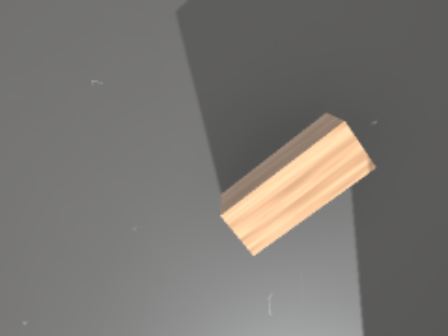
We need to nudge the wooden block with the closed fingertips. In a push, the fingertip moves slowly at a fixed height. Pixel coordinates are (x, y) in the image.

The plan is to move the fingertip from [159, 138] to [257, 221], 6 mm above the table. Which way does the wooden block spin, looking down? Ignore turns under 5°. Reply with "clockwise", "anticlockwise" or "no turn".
anticlockwise
